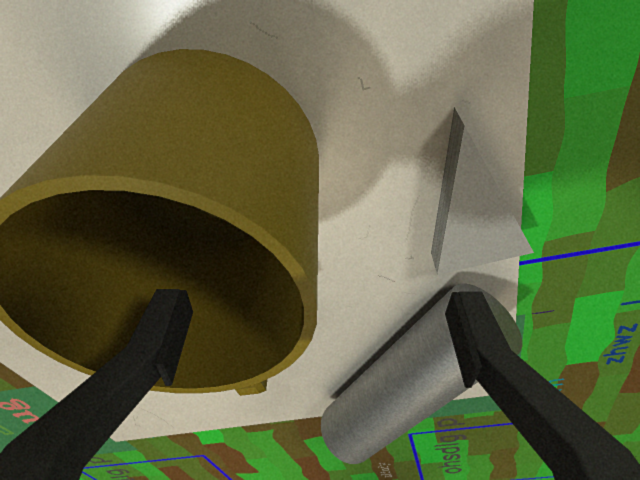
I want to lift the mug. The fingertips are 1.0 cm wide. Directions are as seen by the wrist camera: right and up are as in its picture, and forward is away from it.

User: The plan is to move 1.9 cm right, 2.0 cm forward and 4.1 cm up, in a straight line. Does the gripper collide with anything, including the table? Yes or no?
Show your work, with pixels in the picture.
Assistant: Path of the gripper's tip: (319, 301) to (374, 177)
Height above the table: 6.5 cm to 2.2 cm
Nothing is in the way.
Answer: No
